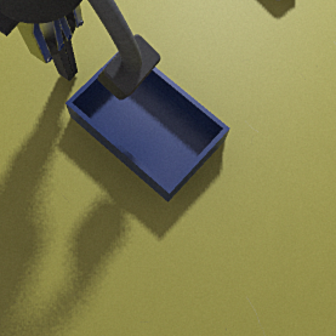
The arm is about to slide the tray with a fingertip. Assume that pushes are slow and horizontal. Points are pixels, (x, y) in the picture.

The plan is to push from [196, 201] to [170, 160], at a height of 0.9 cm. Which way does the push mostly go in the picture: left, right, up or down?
up

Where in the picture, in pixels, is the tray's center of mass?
[147, 124]

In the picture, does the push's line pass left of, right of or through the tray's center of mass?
Through it

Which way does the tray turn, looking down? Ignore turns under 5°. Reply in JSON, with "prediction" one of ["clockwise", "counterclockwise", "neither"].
{"prediction": "neither"}
